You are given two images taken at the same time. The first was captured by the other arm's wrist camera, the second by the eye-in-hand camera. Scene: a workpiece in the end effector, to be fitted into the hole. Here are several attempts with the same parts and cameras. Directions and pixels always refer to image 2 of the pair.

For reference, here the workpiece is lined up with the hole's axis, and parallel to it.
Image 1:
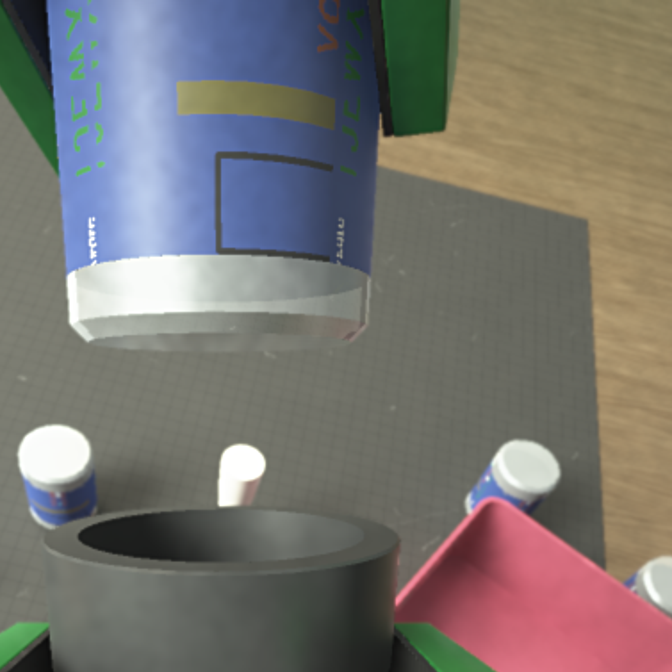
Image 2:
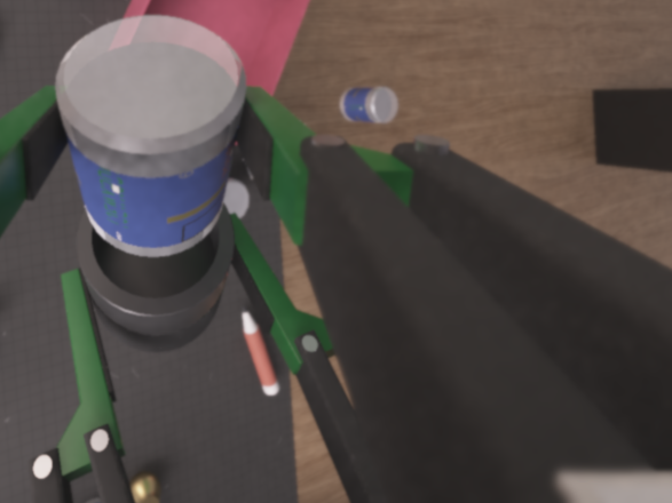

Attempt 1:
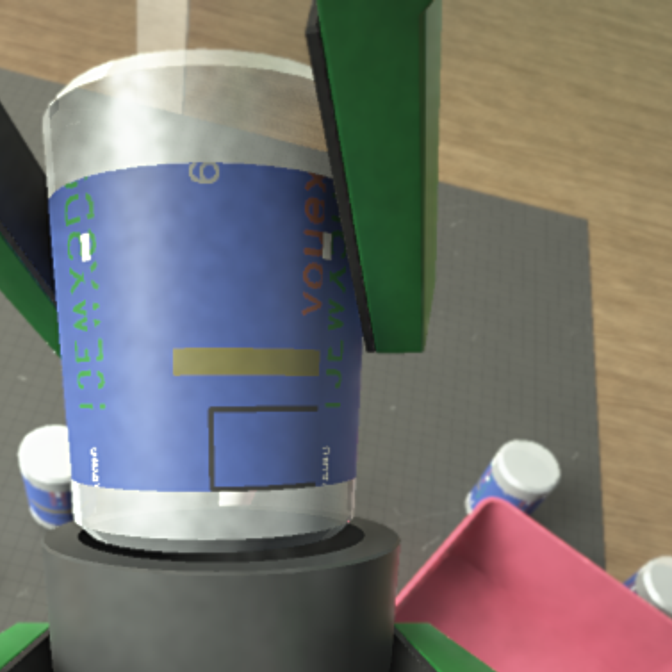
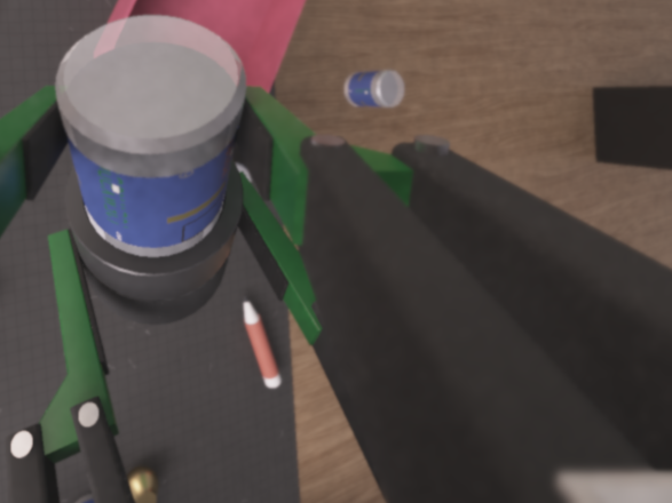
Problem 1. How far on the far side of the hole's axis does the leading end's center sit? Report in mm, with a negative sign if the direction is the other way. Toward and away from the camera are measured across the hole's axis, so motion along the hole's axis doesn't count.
-3
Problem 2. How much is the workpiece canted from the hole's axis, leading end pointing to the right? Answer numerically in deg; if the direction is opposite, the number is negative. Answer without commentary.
0
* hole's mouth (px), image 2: (154, 185)
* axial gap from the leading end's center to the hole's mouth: 1 mm
